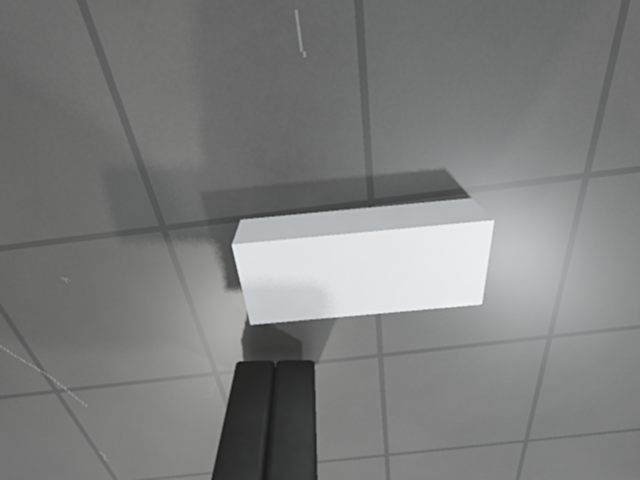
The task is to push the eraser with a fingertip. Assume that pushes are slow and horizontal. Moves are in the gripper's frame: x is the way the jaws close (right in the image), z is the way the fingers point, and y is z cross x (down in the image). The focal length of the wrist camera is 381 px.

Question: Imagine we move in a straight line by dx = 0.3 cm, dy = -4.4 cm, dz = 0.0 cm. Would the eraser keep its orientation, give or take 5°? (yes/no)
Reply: no
